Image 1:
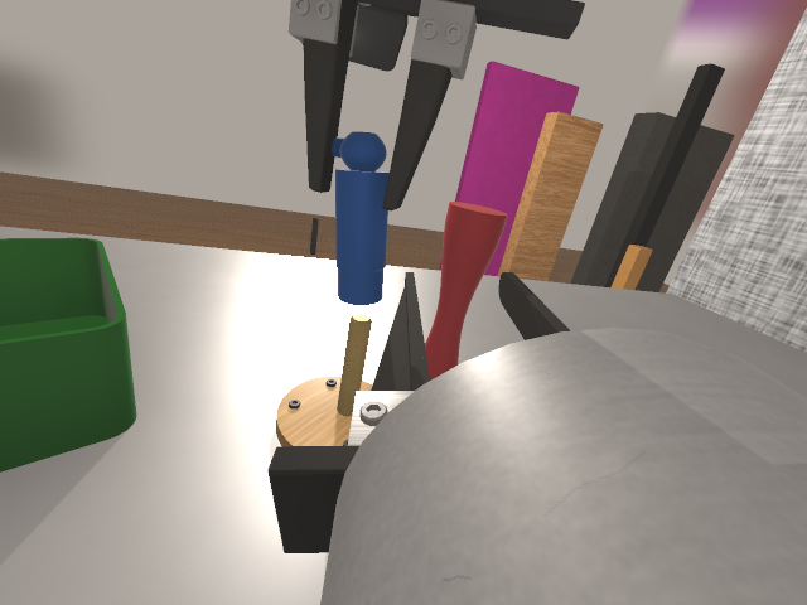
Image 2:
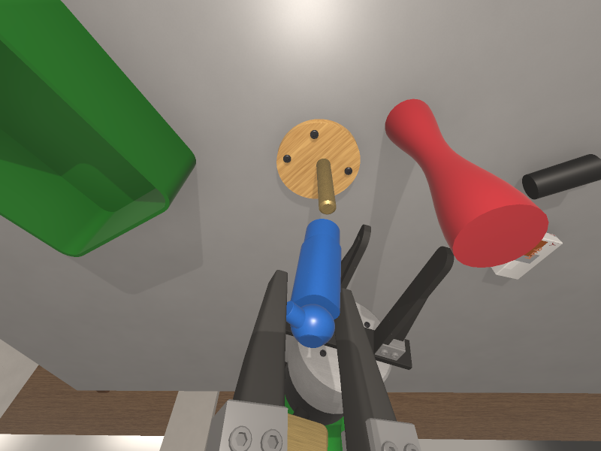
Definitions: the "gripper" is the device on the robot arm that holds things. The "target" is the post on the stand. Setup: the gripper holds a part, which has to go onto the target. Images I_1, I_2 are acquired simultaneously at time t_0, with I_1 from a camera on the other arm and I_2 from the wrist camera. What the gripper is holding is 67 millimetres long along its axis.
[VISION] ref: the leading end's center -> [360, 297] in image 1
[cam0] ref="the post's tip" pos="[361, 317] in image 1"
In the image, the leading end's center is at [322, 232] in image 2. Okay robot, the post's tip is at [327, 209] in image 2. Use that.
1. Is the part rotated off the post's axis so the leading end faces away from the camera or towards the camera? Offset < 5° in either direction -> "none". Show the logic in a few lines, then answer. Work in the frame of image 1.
If it were straight, the part would be seen about 67° from end-on
It's seen about 69° from end-on
Its tail end leans 69 - 67 = 2° away from the camera, so its leading end points towards the camera
Answer: none
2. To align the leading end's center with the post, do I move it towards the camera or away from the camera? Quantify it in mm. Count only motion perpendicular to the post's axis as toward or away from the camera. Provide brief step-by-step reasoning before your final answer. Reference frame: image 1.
Image 1: leading end at [360, 297], post at [361, 317]
Image 2: leading end at [322, 232], post at [327, 209]
Let g be the gap along the axis, d the offset away from image 1's camera, and s the offset to the right in image 1
s ≈ -1.9 mm
In image 1 it looks 8.9 mm out along the axis: 0.9 g + 0.44 d = 8.9
In image 2 it looks 13.0 mm out along the axis: 0.6 g - 0.76 d + 0.24 s = 13.0
Solving: g = 13.4 mm, d = -7.1 mm
Answer: 7.1 mm away
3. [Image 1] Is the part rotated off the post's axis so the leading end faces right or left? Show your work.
Leading end at [360, 297]
50 mm back along its center line: [362, 180]
If it were straight, that would be at [378, 182]
The difference has a component of 15.7 px left
At about 2.54 px/mm, that's 15.7 / 2.54 = 6.2 mm
Its tail end leans asin(6.2 / 50) = 7° that way, so its leading end points right
Answer: Right
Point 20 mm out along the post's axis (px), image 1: [367, 278]
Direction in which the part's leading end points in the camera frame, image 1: [-0.06, 0.94, 0.34]
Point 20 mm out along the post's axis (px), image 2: [329, 231]
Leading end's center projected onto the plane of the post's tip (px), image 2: [321, 217]
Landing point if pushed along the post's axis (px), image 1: [356, 323]
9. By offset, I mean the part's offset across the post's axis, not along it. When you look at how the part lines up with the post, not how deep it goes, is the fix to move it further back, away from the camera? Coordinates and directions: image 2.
No
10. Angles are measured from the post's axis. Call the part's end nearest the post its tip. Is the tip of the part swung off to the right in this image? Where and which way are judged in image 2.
Yes.
